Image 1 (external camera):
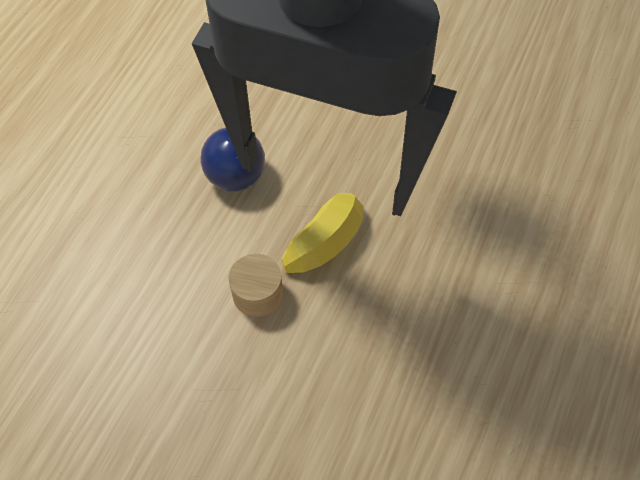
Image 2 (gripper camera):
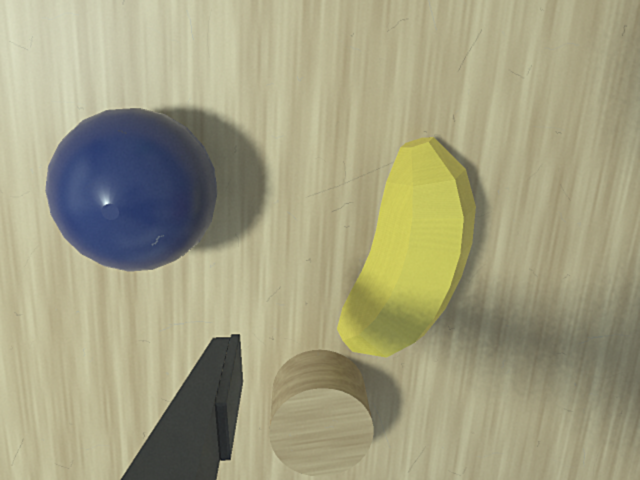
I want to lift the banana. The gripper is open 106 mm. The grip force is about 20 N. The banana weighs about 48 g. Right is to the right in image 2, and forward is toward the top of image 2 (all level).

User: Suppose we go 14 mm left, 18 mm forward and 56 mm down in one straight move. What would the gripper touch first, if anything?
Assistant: The ball
